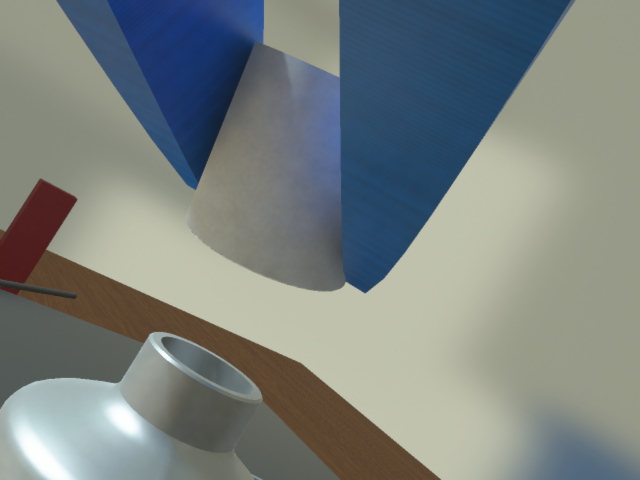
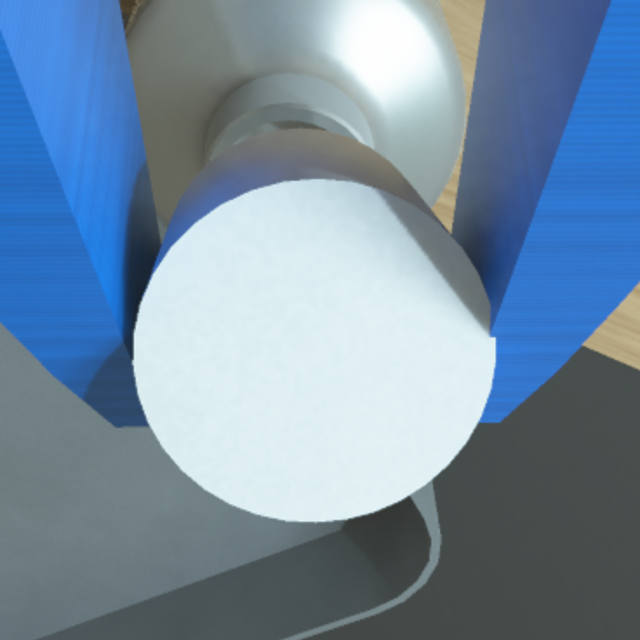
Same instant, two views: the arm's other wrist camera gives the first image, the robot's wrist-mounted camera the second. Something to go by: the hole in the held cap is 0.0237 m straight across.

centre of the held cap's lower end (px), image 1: (266, 249)
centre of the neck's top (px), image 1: (208, 364)
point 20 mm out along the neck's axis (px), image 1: (270, 262)
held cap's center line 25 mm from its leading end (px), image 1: (328, 109)
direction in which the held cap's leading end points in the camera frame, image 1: [-0.41, 0.89, 0.22]
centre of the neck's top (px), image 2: (290, 189)
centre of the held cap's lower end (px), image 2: (300, 267)
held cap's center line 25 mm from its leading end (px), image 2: (313, 343)
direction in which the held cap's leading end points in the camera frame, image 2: [-0.08, -0.39, 0.92]
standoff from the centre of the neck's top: 21.6 mm
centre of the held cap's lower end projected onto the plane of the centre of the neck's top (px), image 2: (299, 173)
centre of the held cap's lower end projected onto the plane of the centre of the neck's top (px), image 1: (198, 361)

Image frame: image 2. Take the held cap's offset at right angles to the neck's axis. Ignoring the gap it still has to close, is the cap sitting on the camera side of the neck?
Yes

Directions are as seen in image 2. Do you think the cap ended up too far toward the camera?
Yes

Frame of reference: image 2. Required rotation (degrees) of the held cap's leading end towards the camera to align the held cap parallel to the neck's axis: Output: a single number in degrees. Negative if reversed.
17

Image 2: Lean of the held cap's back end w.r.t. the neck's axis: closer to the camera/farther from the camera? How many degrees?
closer, 17 degrees

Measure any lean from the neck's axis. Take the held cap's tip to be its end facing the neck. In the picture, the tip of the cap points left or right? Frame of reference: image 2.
left

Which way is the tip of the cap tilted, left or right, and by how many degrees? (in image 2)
Left, 2 degrees
